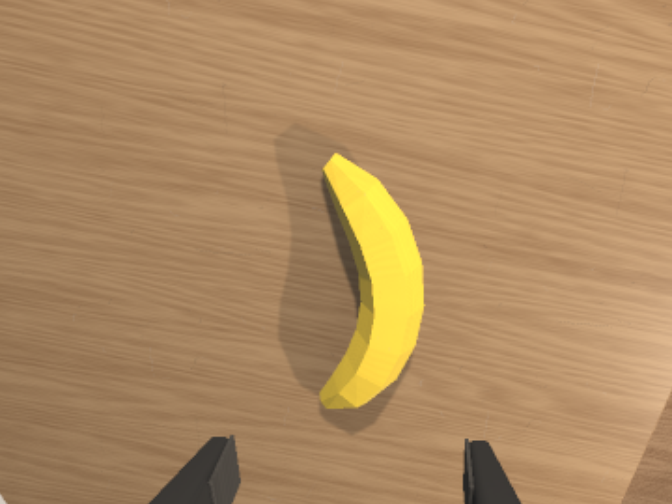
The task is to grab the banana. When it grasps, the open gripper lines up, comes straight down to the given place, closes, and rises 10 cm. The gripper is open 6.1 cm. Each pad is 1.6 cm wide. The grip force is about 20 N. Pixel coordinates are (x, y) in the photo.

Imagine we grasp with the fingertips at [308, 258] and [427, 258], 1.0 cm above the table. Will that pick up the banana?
Yes
